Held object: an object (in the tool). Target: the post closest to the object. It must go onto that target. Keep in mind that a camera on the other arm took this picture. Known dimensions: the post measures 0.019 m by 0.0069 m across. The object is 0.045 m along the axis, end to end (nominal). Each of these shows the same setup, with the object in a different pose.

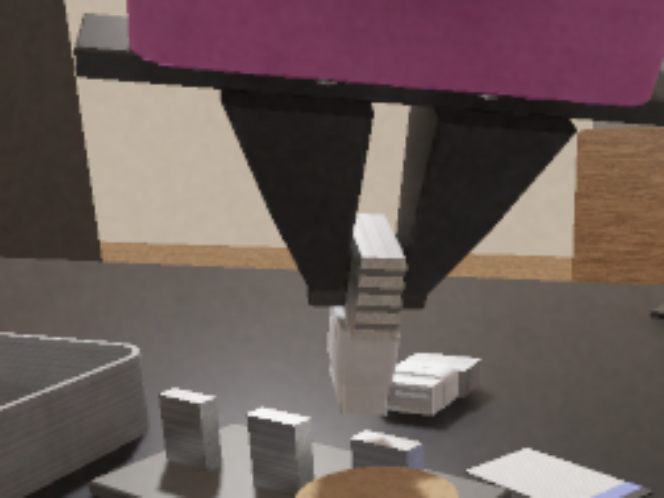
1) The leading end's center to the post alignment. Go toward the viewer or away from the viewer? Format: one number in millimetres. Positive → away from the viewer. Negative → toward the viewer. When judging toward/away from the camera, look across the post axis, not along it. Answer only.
-6.9
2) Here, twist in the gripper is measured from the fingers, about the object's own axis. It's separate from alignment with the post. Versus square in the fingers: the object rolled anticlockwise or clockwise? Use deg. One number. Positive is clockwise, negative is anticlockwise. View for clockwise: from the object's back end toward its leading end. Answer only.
-1
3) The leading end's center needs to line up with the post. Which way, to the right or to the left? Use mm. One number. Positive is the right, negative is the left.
7.4
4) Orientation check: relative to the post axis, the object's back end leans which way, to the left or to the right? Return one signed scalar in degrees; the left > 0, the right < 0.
-8
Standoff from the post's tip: 11.7 mm

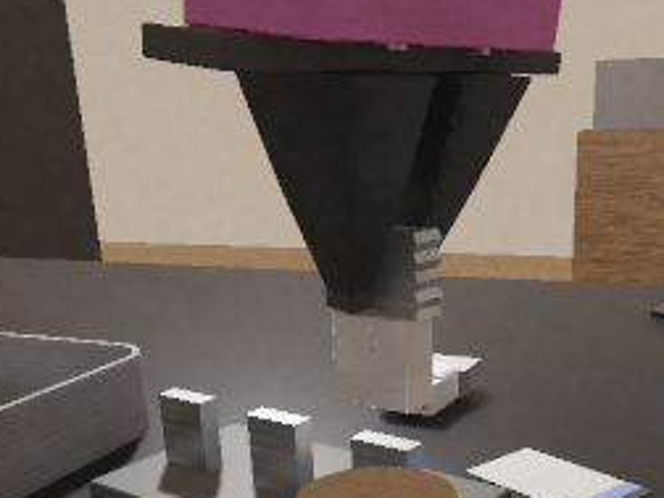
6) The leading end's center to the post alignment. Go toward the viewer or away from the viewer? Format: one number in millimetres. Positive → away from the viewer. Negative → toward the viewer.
0.0
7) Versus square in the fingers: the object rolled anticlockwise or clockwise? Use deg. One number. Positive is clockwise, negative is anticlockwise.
0
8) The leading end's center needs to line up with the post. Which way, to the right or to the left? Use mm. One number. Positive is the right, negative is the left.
0.0
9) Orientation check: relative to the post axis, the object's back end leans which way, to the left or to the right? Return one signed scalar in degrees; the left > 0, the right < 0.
0
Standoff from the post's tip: 11.3 mm

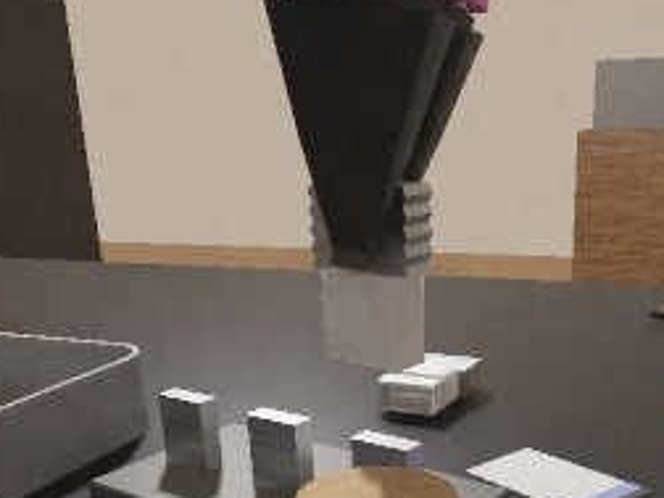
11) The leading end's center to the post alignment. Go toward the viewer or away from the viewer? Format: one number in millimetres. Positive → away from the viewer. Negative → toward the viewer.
0.5
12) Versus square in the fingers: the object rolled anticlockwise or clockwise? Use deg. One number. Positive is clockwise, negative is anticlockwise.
25
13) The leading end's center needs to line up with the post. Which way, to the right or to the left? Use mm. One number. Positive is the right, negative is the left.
2.0
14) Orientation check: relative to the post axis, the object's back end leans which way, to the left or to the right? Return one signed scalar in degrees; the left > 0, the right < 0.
0
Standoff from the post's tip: 22.3 mm

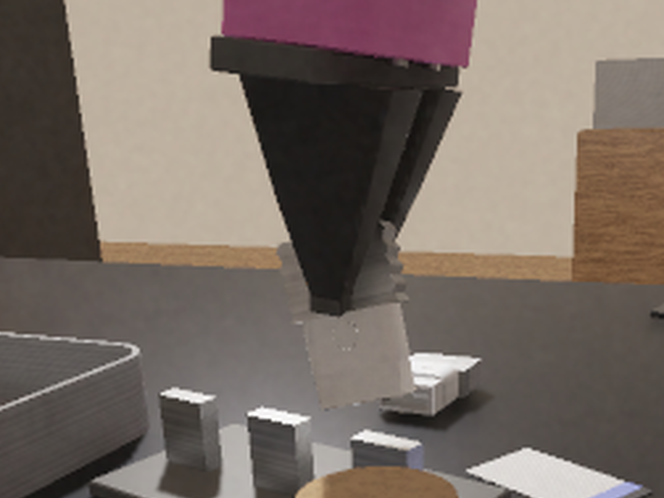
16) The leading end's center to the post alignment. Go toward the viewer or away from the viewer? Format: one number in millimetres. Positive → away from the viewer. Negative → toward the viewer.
-3.1
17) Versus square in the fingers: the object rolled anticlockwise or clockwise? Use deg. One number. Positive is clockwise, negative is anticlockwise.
-1
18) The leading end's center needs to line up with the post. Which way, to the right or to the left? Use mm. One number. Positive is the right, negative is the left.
4.2
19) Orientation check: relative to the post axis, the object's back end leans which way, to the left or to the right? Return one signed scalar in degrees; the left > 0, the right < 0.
9
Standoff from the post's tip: 10.4 mm

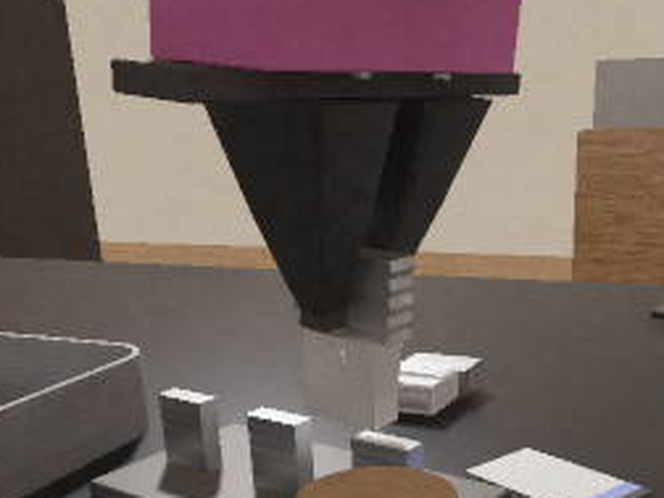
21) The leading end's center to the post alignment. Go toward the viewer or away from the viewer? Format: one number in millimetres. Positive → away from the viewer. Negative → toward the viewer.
-5.6
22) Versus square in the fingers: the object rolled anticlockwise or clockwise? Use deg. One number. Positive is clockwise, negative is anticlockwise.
0
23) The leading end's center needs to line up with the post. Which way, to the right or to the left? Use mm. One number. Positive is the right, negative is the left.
9.5
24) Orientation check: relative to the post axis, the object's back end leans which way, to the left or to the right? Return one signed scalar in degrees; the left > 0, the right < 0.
-4
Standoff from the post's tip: 5.8 mm

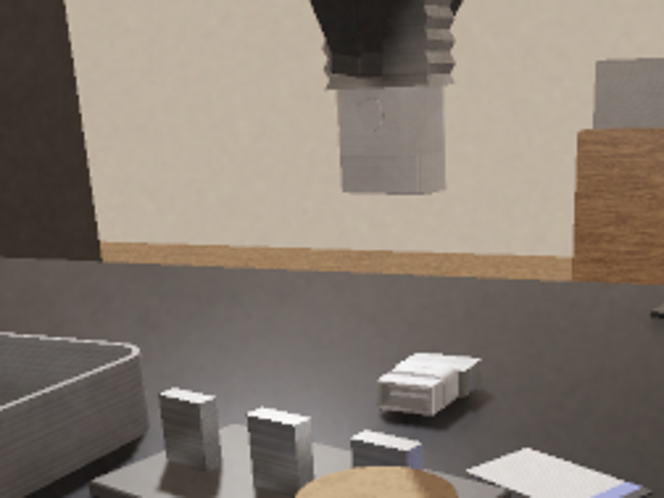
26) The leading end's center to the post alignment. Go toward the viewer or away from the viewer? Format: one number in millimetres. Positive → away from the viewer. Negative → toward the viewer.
-2.5
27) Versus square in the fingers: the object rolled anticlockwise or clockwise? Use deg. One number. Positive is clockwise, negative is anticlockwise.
0
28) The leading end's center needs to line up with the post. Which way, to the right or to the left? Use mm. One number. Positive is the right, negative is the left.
-4.1
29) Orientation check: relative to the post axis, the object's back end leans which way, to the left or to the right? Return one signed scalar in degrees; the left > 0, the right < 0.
1
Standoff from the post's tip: 64.7 mm

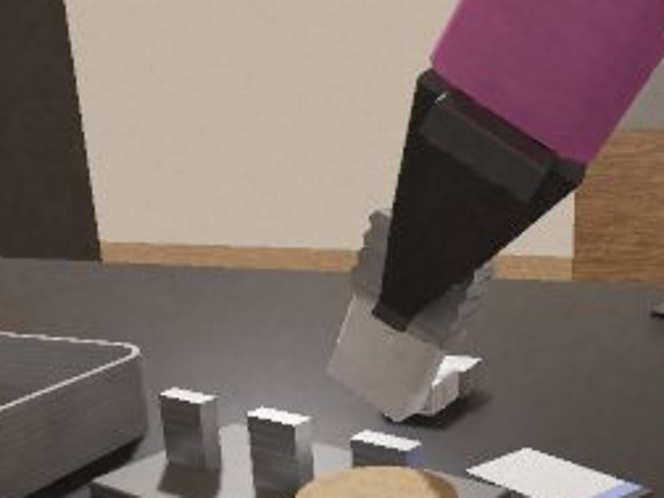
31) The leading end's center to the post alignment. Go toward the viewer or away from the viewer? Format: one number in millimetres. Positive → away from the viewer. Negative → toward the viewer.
4.7
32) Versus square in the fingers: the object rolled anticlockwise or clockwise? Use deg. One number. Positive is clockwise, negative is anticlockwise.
20
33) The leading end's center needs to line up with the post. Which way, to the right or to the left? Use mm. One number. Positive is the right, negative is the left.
2.7
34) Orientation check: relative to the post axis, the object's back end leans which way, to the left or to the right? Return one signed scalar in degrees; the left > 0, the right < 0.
-21
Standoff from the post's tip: 15.5 mm

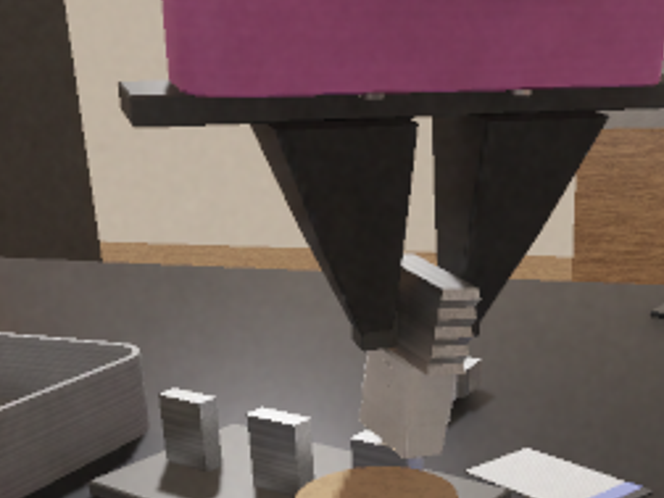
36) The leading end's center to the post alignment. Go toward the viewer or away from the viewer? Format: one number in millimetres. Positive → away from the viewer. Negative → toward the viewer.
5.1
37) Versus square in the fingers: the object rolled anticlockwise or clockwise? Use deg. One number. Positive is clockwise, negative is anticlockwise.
-10
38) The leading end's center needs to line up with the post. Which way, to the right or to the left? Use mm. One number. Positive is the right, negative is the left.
-3.5
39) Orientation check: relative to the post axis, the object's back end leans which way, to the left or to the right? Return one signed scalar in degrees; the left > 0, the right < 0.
-10
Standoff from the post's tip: 2.6 mm
